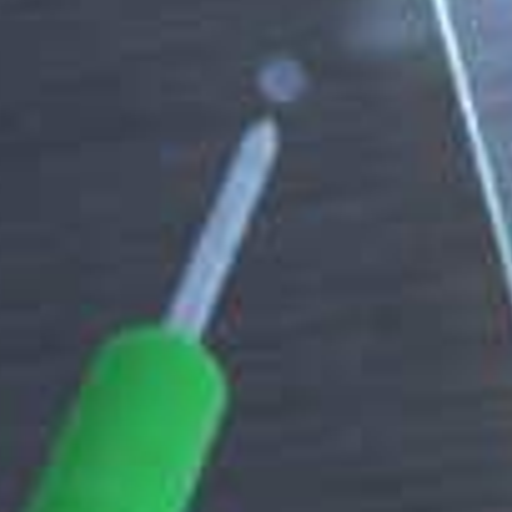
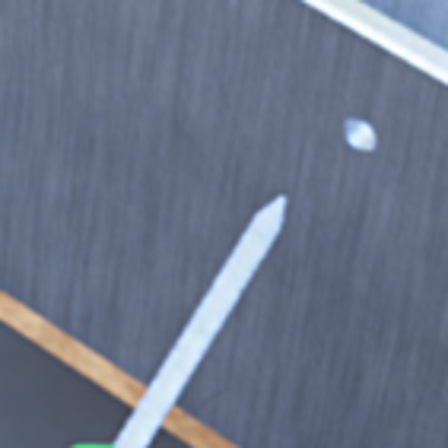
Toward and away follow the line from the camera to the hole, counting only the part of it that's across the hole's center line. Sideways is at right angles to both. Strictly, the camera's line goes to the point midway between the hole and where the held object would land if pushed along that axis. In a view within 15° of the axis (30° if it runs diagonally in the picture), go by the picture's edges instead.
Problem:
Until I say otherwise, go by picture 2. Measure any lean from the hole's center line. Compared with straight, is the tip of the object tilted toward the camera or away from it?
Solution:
The tip is tilted 5° away from the camera.
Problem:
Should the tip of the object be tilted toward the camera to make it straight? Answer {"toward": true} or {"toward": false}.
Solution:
{"toward": true}
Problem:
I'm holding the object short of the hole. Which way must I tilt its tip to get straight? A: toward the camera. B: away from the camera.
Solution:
A
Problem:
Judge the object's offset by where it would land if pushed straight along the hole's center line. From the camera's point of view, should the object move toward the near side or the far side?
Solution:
Toward the far side.
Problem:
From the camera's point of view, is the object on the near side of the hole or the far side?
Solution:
The near side.
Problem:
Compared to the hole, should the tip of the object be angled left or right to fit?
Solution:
Right.
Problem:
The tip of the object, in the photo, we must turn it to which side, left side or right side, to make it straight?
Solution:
right
